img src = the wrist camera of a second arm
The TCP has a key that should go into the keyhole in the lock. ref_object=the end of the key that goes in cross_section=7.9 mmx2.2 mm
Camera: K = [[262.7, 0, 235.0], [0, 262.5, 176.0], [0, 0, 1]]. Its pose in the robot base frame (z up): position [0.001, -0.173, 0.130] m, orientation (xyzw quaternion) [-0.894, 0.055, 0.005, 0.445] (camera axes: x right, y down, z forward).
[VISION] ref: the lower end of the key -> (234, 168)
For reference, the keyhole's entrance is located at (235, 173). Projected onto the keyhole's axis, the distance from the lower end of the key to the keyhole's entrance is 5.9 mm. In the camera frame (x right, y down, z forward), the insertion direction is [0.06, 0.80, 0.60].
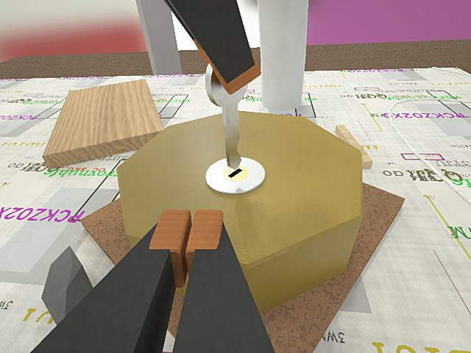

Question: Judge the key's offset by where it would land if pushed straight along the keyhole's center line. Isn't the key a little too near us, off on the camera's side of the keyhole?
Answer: Yes
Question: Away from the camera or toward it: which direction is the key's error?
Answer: Toward the camera.
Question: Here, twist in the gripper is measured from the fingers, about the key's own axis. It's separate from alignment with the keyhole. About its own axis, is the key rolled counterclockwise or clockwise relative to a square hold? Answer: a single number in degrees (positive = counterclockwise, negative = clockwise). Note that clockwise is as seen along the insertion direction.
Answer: 30
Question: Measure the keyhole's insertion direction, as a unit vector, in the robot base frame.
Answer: [0.00, 0.00, -1.00]
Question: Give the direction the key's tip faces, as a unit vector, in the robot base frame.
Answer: [0.00, 0.00, -1.00]
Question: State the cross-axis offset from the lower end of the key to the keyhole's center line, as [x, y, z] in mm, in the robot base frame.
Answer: [0.2, 3.8, 0.0]
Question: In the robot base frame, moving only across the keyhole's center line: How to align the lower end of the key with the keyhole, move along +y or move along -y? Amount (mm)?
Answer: +y, 4 mm
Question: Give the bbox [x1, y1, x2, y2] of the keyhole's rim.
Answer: [227, 168, 242, 178]
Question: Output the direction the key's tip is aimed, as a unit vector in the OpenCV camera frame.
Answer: [0.06, 0.80, 0.60]
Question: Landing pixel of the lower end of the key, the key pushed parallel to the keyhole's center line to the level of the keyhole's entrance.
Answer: (235, 177)
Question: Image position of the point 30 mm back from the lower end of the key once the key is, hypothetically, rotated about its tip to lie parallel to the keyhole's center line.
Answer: (230, 110)
